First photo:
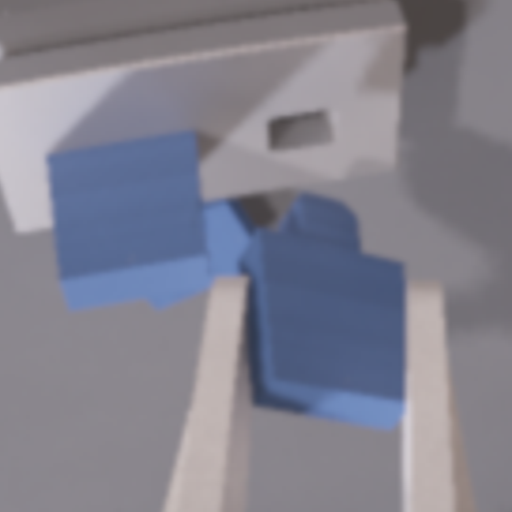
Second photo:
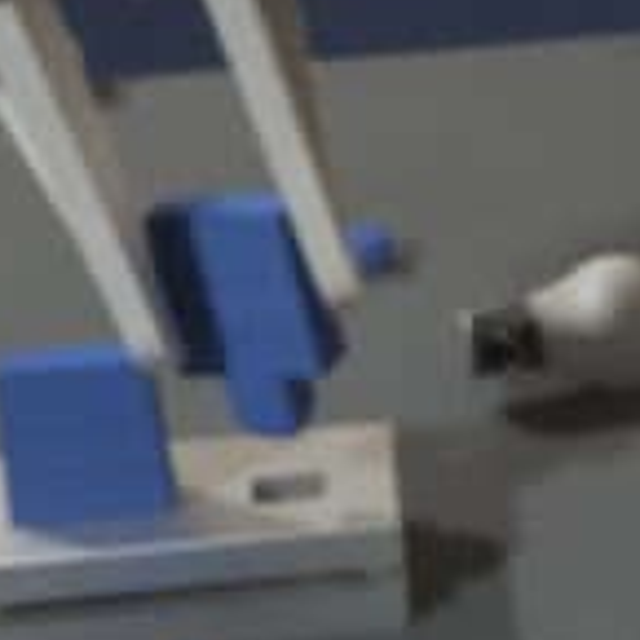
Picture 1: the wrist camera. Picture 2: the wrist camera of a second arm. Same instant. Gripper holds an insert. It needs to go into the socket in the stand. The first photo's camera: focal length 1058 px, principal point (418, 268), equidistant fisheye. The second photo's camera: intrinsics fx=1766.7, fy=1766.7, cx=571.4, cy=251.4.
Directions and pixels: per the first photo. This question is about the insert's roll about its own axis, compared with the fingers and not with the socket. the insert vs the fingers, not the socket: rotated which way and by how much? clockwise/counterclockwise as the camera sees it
clockwise, 27°
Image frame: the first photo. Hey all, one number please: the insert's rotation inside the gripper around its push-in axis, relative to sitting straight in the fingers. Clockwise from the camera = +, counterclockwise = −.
27°
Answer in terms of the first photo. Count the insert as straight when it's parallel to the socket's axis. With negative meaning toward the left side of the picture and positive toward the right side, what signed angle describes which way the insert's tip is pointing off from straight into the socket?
+8°
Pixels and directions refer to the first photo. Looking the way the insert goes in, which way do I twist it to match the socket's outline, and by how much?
Counterclockwise, 26°
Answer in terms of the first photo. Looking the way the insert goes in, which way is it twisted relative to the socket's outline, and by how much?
Clockwise, 26°
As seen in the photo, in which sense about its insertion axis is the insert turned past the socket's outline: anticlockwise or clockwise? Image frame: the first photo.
clockwise
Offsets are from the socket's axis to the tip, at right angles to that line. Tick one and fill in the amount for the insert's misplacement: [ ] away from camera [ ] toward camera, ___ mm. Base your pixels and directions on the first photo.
Away from camera, 3.7 mm
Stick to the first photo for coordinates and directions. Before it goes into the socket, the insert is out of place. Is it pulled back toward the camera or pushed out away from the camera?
Pushed out
